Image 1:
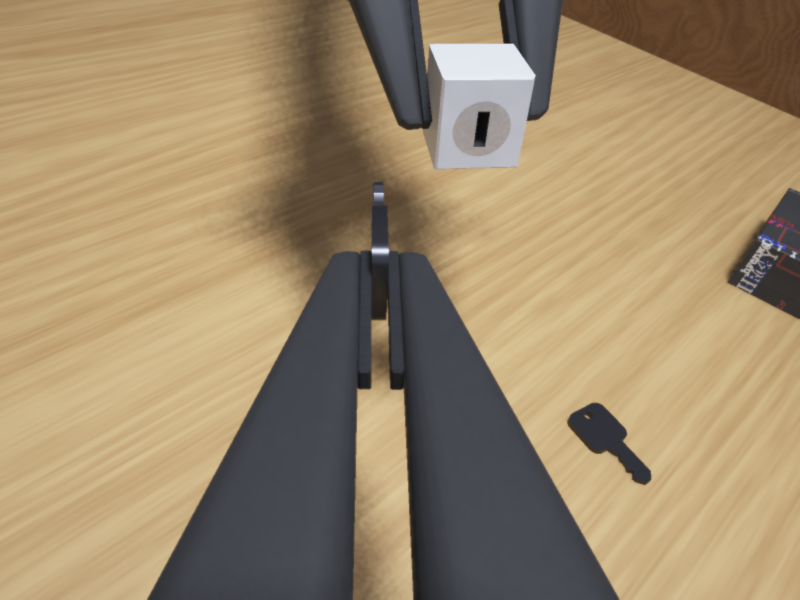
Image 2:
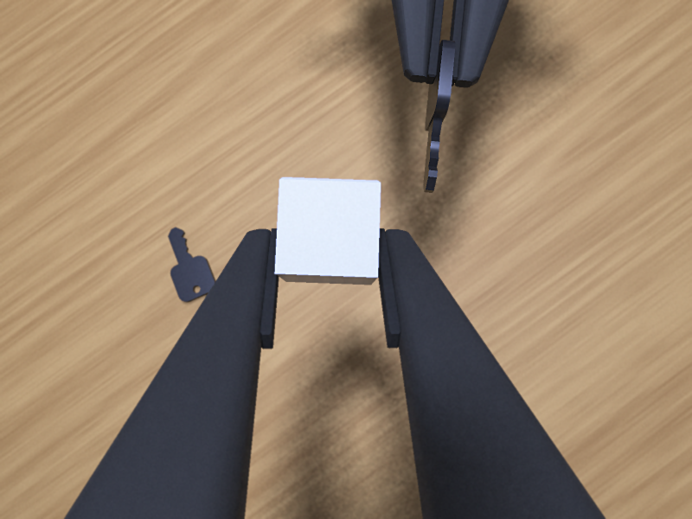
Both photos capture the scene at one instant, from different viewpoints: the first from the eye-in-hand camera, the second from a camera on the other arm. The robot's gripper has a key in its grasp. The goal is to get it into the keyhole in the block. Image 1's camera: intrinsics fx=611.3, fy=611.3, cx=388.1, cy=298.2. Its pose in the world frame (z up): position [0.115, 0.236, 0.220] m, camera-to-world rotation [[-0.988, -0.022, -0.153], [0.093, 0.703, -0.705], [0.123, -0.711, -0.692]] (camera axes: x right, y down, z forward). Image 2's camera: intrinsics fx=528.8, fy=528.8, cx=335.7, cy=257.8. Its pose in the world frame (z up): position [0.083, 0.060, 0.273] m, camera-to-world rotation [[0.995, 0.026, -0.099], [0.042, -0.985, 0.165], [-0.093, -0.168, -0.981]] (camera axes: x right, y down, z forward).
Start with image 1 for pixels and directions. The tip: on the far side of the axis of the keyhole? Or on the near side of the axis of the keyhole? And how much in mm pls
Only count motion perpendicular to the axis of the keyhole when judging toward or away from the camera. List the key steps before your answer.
Image 1: tip at [378, 190], keyhole at [481, 129]
Image 2: tip at [428, 191], keyhole at [331, 192]
Let g be the gap along the axis, d the offset away from image 1's camera, and s the offset to the right in image 1
s ≈ -29.7 mm
In image 1 it looks 1.7 mm out along the axis: 0.5 g + 0.85 d + 0.16 s = 1.7
In image 2 it looks 1.4 mm out along the axis: 0.97 g - 0.23 d + 0.07 s = 1.4
Solving: g = 4.7 mm, d = 4.8 mm
Final answer: 4.8 mm to the far side

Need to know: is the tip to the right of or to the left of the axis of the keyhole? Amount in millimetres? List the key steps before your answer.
Tip at [378, 190], keyhole at [481, 129]
Gap along the axis ≈ 4.8 mm
Pushed straight in, it lands at [376, 180]
Its miss has a component of 115.2 px left
Scale that way ≈ 3.88 px/mm
Offset = 115.2 / 3.88 = 29.7 mm
Final answer: 29.7 mm left

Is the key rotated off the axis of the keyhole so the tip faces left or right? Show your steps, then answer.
Tip at [378, 190]
30 mm back along its center line: [379, 261]
If it were straight, that would be at [389, 262]
The difference has a component of 9.9 px left
At about 4.45 px/mm, that's 9.9 / 4.45 = 2.2 mm
Its back end leans asin(2.2 / 30) = 4° that way, so its tip points right
Final answer: right

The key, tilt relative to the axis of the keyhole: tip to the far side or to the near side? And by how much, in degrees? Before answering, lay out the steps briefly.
Tip at [378, 190]
30 mm back along its center line: [379, 261]
If it were straight, that would be at [389, 262]
The difference has a component of 3.1 px to the near side
At about 3.53 px/mm, that's 3.1 / 3.53 = 0.9 mm
Its back end leans asin(0.9 / 30) = 2° that way, so its tip points to the far side
Final answer: 2 degrees to the far side
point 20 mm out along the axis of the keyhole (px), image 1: [500, 169]
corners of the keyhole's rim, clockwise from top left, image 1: [478, 111], [490, 111], [485, 146], [473, 147]
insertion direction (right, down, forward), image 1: [-0.10, -0.67, 0.74]
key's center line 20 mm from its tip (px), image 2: [435, 122]
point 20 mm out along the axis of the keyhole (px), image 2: [334, 115]
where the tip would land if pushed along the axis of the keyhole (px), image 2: [428, 208]
